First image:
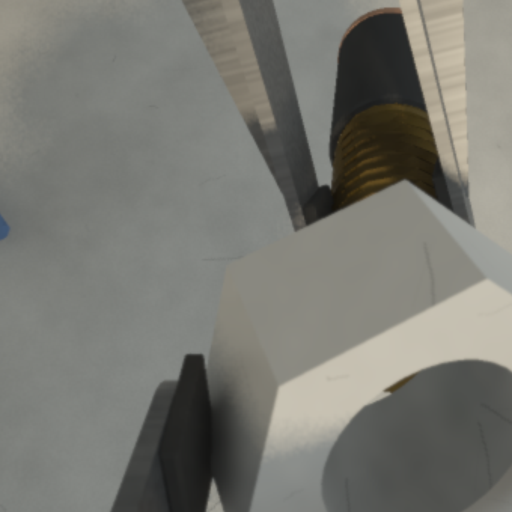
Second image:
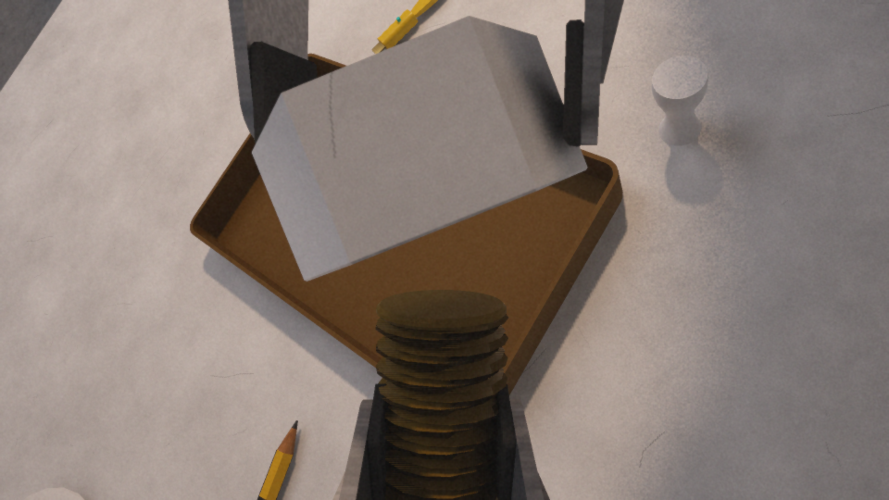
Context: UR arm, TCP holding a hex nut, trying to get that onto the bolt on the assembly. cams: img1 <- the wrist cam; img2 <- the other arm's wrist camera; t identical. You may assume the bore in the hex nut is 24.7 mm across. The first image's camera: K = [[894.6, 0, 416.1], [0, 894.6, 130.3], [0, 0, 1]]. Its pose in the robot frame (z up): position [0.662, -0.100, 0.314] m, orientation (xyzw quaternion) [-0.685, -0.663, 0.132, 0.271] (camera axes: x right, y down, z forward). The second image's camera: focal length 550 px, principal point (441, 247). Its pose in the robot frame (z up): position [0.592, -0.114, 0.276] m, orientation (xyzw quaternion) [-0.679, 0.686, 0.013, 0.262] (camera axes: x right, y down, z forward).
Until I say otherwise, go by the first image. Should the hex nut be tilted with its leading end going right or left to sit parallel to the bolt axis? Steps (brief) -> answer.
Leading end at (362, 333)
20 mm back along its center line: (429, 449)
If it were straight, that would be at (358, 463)
The difference has a component of 71.3 px right
At about 9.39 px/mm, that's 71.3 / 9.39 = 7.6 mm
Its tail end leans asin(7.6 / 20) = 22° that way, so its leading end points left
=> right

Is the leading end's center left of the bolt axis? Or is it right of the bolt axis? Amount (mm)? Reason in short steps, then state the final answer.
Leading end at (362, 333), bolt at (397, 339)
Gap along the axis ≈ 15.1 mm
Pushed straight on, it lands at (364, 259)
Its miss has a component of 33.0 px left
Scale that way ≈ 6.94 px/mm
Offset = 33.0 / 6.94 = 4.8 mm
=> 4.8 mm left

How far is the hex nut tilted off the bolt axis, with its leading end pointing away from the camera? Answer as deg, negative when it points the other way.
1

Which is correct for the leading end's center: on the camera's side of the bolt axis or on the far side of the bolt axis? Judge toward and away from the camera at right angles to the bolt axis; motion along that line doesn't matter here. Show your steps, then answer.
The first image: leading end at (362, 333), bolt at (397, 339)
The second image: leading end at (445, 226), bolt at (441, 302)
Let g be the gap along the axis, d the offset away from the first image's camera, and s the offset to the right in the first image
s ≈ -4.8 mm
In the first image it looks -0.8 mm out along the axis: 0.68 g + 0.74 d + 0.02 s = -0.8
In the second image it looks 11.1 mm out along the axis: 0.97 g + 0.22 d + 0.06 s = 11.1
Solving: g = 15.1 mm, d = -14.8 mm
=> camera's side

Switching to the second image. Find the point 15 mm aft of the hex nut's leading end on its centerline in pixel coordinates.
(406, 129)

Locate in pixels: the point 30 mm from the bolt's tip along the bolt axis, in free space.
(441, 130)

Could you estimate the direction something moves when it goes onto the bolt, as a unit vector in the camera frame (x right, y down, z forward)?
[0.00, 0.99, 0.13]

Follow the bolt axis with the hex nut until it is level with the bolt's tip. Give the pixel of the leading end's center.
(445, 327)

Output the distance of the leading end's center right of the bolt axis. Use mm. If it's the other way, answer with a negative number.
0.6
